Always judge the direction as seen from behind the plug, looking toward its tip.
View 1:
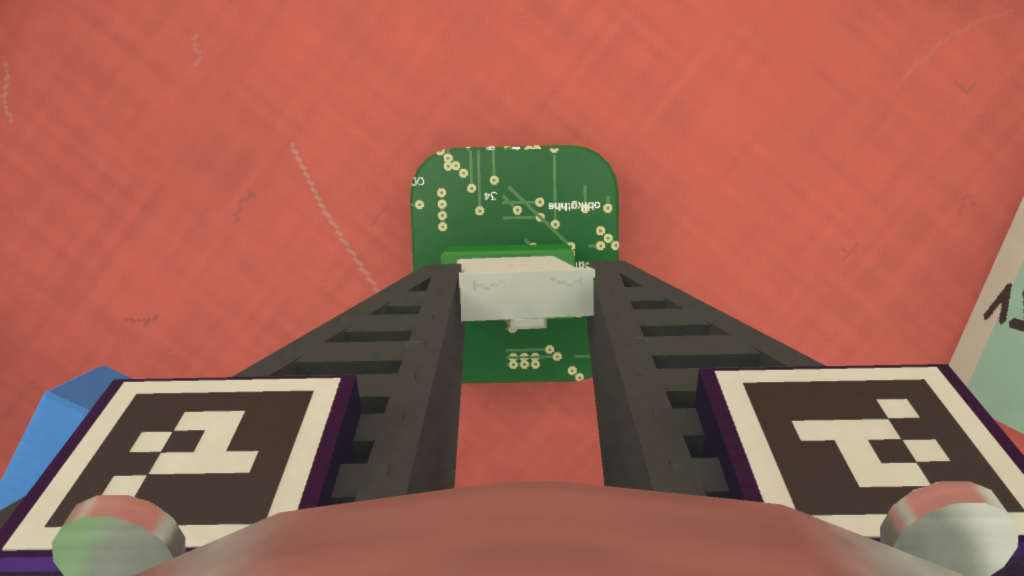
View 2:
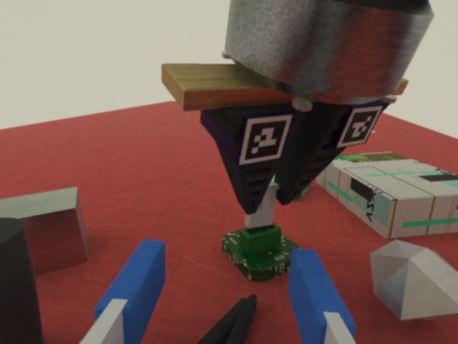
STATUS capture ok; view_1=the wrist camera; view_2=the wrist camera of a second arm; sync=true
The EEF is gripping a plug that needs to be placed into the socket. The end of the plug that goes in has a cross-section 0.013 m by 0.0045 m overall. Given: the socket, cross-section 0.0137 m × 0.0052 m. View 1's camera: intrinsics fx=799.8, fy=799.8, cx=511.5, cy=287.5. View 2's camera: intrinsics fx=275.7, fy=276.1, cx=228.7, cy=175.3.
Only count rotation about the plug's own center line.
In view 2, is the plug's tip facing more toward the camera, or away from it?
Away
